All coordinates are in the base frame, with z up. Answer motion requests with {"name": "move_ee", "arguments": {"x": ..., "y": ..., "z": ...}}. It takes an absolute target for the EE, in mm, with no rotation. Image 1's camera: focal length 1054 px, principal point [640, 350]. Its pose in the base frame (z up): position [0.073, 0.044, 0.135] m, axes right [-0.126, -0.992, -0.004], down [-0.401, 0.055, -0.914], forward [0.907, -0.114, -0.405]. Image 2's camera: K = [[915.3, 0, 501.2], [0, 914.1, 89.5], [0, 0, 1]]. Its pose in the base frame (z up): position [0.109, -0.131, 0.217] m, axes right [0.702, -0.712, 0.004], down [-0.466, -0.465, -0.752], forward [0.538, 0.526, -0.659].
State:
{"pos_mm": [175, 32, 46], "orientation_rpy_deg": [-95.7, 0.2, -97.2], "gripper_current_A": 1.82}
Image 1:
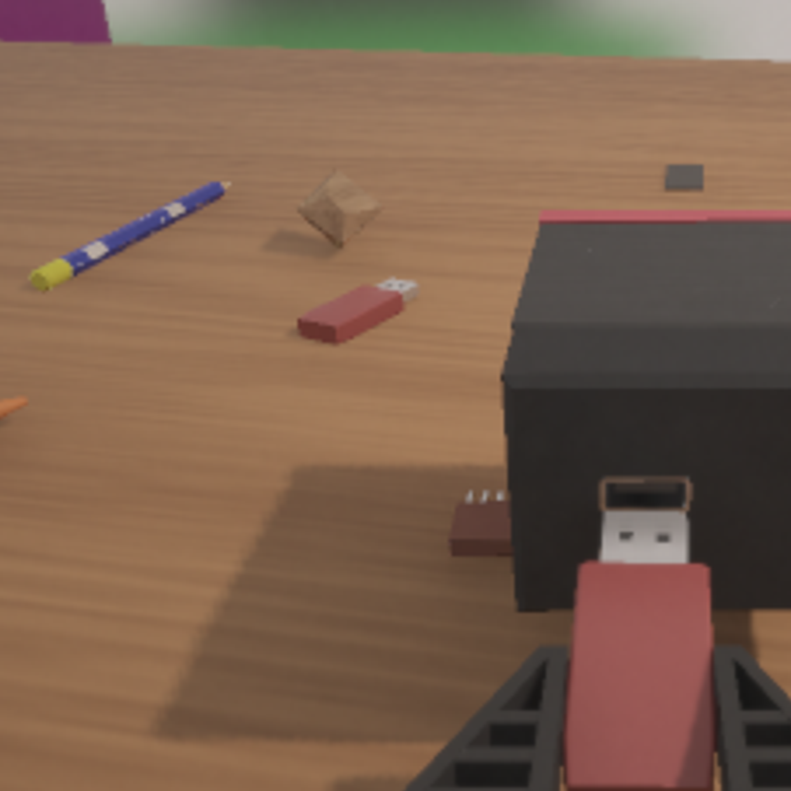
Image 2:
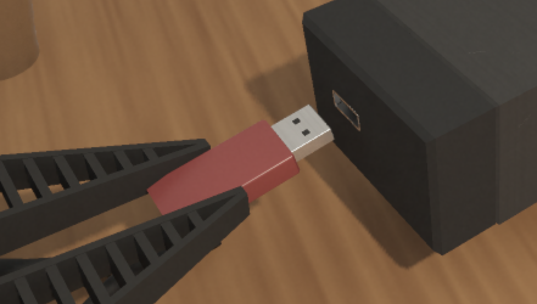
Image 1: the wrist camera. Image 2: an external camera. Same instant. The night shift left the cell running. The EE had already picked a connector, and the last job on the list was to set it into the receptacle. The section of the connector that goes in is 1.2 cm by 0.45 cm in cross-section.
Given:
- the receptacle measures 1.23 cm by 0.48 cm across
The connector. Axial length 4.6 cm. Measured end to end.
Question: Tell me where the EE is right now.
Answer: [175, 32, 46]
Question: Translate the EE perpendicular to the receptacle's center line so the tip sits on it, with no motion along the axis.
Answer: {"name": "move_ee", "arguments": {"x": 175, "y": 32, "z": 46}}
